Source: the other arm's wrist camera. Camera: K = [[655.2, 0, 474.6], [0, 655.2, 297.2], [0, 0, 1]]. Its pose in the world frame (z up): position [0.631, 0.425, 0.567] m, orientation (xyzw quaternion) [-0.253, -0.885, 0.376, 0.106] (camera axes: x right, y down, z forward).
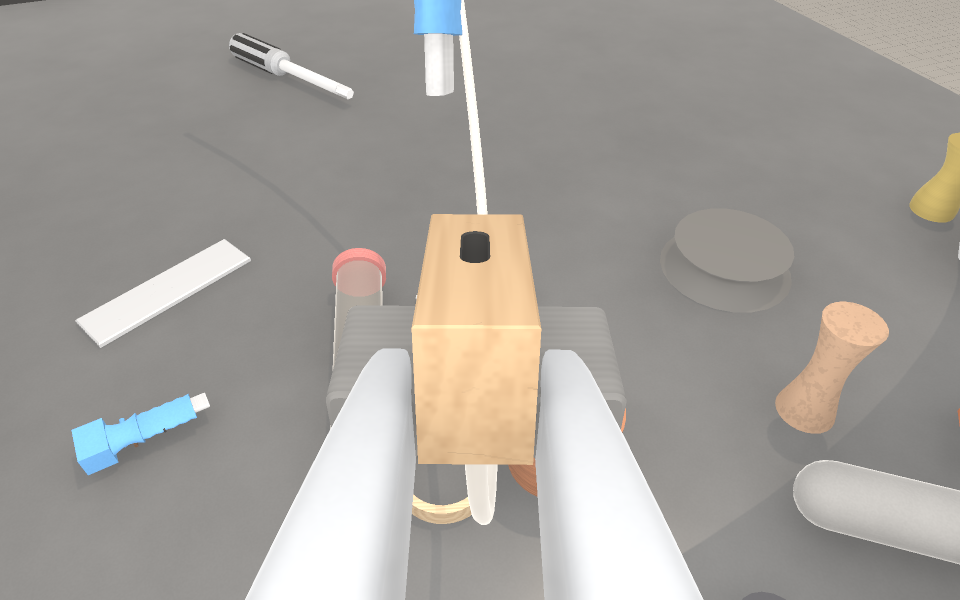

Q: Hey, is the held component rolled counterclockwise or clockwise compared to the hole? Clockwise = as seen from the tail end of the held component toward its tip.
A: Clockwise
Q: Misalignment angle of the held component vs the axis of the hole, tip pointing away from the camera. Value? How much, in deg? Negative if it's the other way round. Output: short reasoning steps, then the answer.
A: If it were straight, the held component would be seen about 79° from end-on
It's seen about 87° from end-on
Its tail end leans 87 - 79 = 8° away from the camera, so its tip points towards the camera
So: -8
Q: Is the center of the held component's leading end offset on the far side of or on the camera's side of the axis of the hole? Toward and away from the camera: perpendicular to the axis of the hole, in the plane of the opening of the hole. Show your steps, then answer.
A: Tip at [440, 93], hole at [475, 246]
Gap along the axis ≈ 16.1 mm
Pushed straight in, it lands at [443, 238]
Its miss has a component of 7.7 px away from the camera
Scale that way ≈ 3.56 px/mm
Offset = 7.7 / 3.56 = 2.2 mm
So: Far side
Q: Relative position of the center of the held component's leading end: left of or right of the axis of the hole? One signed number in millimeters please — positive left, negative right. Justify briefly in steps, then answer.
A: Tip at [440, 93], hole at [475, 246]
Gap along the axis ≈ 16.1 mm
Pushed straight in, it lands at [443, 238]
Its miss has a component of 31.5 px left
Scale that way ≈ 8.87 px/mm
Offset = 31.5 / 8.87 = 3.6 mm
So: 3.6
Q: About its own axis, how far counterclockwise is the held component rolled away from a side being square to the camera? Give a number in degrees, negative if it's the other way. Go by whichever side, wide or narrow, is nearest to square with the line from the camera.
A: -11
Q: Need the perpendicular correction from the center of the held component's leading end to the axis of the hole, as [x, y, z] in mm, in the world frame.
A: [-2.0, 3.6, 0.5]
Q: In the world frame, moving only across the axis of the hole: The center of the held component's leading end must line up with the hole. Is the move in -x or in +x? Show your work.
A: Move right ≈ 3.5 mm, along [-0.86, 0.51, -0.01]
Move away from the camera ≈ -2.2 mm, along [-0.49, -0.83, -0.27]
x: 3.5 × -0.86 + -2.2 × -0.49 = -1.9 mm
So: -x
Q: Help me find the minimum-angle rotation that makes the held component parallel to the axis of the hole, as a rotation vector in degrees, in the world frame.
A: [-7, 4, 0]
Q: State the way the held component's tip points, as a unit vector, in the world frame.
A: [0.20, 0.34, -0.92]
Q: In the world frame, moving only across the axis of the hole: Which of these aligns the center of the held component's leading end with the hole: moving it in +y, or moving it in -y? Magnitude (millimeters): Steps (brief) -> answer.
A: Move right ≈ 3.5 mm, along [-0.86, 0.51, -0.01]
Move away from the camera ≈ -2.2 mm, along [-0.49, -0.83, -0.27]
y: 3.5 × 0.51 + -2.2 × -0.83 = 3.6 mm
So: 3.6 mm +y
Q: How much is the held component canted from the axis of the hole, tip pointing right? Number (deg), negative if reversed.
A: 0
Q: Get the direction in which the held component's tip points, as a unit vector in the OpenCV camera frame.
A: [0.01, 0.94, 0.35]
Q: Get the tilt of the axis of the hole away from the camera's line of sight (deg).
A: 66
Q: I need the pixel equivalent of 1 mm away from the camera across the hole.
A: 3.7
